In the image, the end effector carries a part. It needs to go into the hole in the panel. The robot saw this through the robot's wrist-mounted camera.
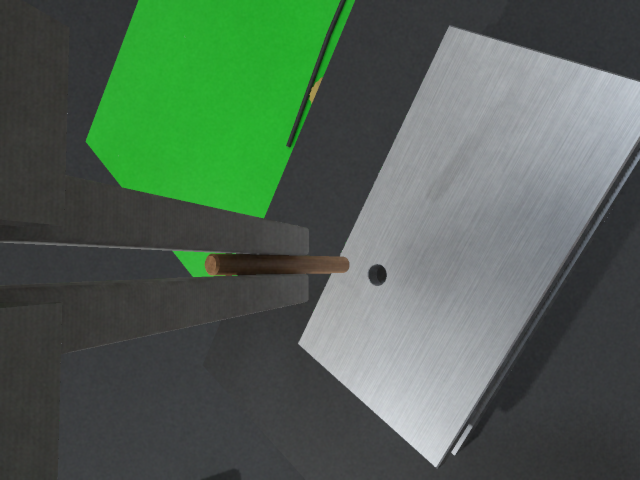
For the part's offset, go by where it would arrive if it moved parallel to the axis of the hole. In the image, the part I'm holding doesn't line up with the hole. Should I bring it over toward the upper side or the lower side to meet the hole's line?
lower
